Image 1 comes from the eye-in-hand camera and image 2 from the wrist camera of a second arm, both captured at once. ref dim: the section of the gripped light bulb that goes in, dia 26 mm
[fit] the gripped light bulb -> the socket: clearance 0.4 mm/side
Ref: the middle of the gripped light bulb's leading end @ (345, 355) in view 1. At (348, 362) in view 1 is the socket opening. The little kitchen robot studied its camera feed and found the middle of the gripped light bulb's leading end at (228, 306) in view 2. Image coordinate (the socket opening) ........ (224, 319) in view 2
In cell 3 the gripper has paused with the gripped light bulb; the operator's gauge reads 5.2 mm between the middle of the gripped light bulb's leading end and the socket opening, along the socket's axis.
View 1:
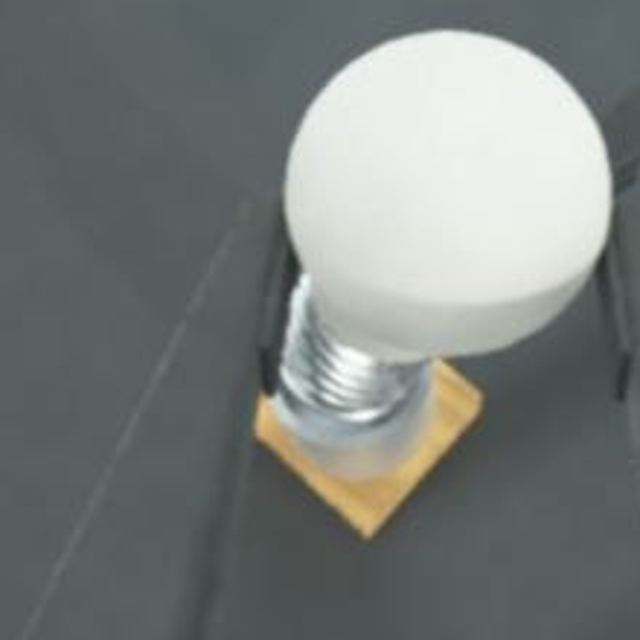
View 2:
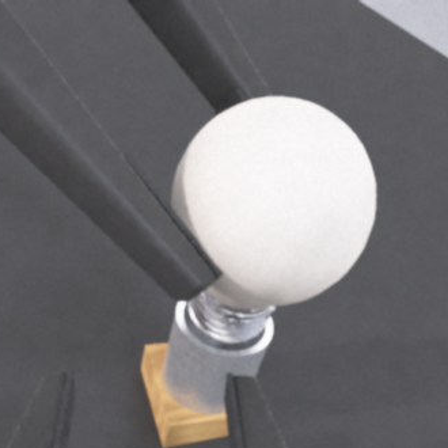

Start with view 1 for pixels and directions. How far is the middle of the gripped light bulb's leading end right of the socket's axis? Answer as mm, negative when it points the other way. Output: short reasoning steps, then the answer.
Leading end at (345, 355), socket at (348, 362)
Gap along the axis ≈ 5.2 mm
Pushed straight in, it lands at (347, 363)
Its miss has a component of 1.6 px left
Scale that way ≈ 5.58 px/mm
Offset = 1.6 / 5.58 = 0.3 mm
=> -0.3

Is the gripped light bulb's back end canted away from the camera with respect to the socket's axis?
yes

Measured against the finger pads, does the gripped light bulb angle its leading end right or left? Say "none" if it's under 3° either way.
left
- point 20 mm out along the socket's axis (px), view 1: (339, 328)
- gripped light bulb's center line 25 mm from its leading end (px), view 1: (386, 290)
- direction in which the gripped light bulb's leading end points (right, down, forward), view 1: [-0.37, 0.53, 0.76]
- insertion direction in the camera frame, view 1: [-0.04, 0.42, 0.91]
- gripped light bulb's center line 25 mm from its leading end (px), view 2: (244, 268)
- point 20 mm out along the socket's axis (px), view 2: (240, 270)
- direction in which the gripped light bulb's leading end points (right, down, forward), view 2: [-0.10, 0.33, 0.94]
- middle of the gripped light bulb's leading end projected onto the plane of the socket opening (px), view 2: (224, 318)
